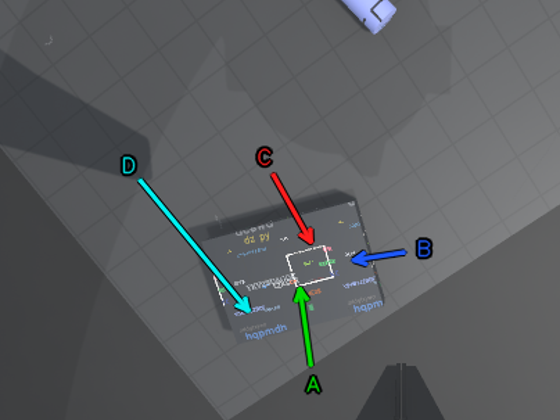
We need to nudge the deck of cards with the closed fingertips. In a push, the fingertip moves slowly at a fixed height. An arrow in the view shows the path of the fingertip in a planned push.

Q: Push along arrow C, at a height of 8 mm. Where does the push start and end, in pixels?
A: From (273, 174) to (310, 241)

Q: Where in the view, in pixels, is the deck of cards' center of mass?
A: (296, 271)

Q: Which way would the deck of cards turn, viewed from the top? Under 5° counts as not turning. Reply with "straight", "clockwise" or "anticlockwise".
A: clockwise
